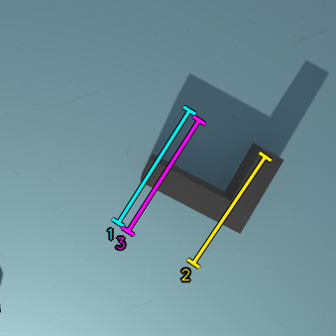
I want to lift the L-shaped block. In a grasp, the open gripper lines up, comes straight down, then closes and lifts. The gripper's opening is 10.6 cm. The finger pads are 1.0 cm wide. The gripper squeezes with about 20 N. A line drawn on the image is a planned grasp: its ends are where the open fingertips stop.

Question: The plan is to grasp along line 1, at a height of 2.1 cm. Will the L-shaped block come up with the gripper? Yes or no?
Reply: Yes
